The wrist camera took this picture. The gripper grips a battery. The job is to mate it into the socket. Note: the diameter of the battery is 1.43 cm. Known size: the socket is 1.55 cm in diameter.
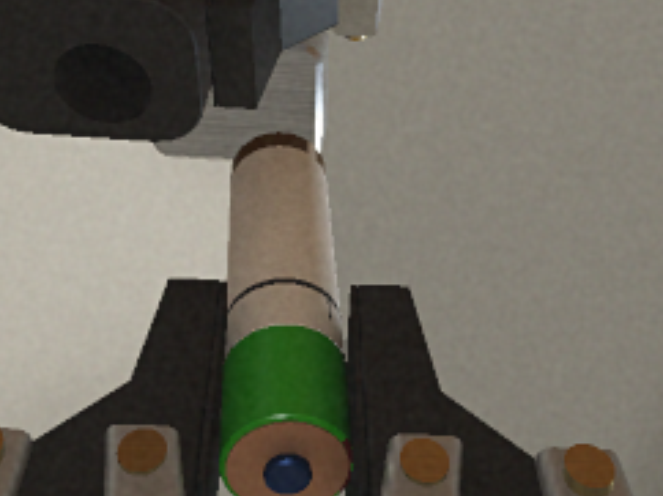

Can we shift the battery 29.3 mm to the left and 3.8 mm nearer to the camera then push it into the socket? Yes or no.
No. Tilt the battery's rear end 6 degrees to the left and 11 degrees further from the camera, pivoting on its tip. Then make that move, and slide it straight in.
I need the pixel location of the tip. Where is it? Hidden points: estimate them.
(278, 170)
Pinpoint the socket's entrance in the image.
(102, 84)
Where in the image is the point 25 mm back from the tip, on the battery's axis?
(281, 291)
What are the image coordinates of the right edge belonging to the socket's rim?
(151, 99)
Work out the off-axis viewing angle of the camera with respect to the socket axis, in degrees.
45
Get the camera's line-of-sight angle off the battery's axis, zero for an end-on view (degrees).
37
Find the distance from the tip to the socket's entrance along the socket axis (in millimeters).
2.7
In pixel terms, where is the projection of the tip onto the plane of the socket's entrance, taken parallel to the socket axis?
(280, 157)
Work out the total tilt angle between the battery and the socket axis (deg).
13
